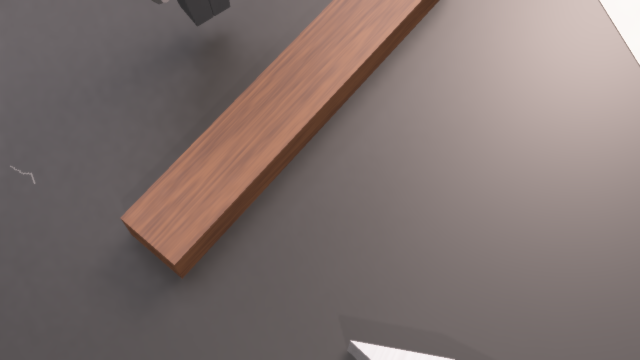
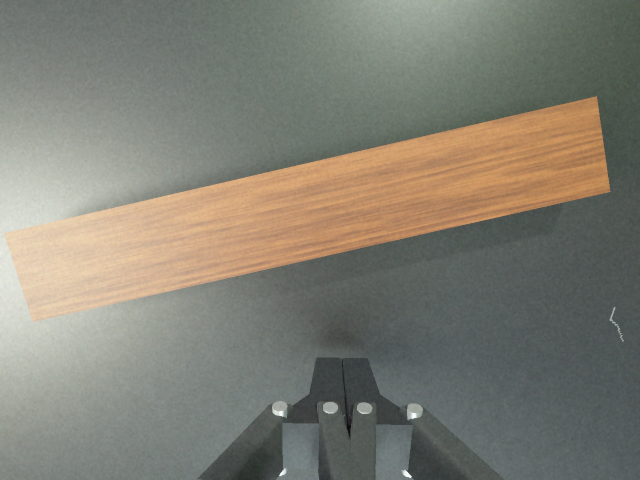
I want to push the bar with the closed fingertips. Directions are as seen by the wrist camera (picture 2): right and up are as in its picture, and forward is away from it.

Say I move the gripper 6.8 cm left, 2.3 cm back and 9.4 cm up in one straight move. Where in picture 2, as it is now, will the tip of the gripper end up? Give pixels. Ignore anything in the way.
(133, 107)

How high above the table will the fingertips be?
2.9 cm

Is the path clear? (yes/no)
no

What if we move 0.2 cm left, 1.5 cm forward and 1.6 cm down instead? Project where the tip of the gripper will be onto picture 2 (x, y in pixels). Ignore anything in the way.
(333, 403)
